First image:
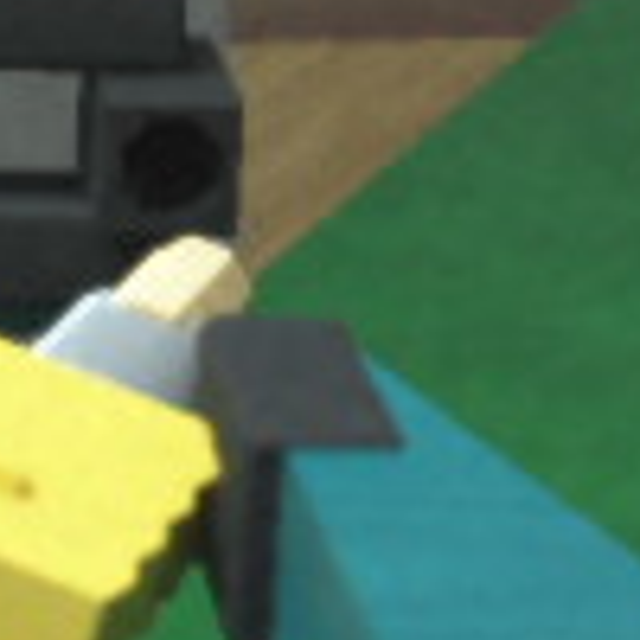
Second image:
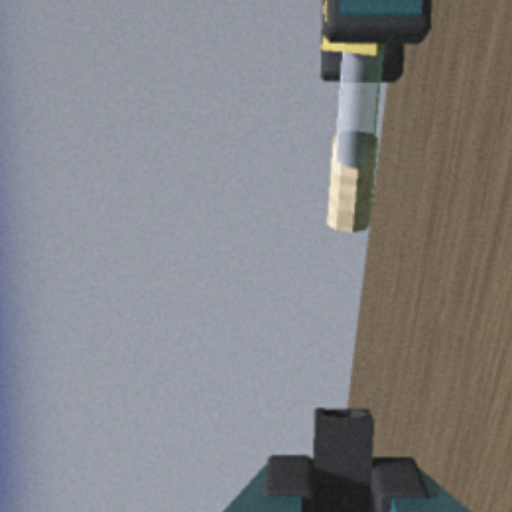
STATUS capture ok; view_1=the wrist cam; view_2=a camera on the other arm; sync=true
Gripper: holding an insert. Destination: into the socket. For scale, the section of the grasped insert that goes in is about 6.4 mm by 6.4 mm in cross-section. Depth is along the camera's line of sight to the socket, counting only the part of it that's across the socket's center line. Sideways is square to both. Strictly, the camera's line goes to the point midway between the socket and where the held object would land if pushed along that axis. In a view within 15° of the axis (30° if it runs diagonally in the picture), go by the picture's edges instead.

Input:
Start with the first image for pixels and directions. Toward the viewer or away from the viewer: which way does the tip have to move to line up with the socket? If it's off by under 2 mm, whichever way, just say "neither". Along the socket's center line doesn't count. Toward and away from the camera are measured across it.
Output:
neither
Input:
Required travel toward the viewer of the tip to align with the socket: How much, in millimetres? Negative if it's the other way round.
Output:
-0.7
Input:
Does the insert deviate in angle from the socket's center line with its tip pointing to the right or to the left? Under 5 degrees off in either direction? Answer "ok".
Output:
right
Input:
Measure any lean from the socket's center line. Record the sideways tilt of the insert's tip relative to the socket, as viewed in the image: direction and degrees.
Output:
Right, 21°
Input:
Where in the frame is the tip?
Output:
(198, 290)
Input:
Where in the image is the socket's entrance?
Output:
(172, 170)
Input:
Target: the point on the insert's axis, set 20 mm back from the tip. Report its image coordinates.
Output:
(101, 393)
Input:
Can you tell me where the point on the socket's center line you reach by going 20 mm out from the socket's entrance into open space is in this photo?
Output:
(203, 245)
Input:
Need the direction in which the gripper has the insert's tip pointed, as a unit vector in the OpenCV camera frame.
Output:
[0.38, -0.37, 0.85]
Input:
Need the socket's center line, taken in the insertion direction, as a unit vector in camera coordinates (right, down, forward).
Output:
[0.01, -0.37, 0.93]
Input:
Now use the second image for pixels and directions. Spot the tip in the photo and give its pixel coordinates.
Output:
(348, 224)
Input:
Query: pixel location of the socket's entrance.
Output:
(343, 413)
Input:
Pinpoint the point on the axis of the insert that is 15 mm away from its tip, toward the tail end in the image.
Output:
(357, 127)
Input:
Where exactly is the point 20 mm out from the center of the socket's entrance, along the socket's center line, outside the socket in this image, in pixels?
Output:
(347, 293)
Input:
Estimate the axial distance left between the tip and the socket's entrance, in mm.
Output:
30.8
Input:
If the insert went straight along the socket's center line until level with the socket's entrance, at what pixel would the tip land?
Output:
(342, 414)
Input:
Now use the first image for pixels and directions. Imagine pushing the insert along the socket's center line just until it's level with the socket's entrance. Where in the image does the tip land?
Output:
(151, 167)
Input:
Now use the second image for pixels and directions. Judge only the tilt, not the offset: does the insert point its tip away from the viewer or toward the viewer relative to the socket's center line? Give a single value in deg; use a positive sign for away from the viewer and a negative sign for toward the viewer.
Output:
22
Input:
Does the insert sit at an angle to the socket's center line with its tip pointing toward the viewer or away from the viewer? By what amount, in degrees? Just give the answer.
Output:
22 degrees away
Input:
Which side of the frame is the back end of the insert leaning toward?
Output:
Right
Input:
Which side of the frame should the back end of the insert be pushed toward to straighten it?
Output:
Left
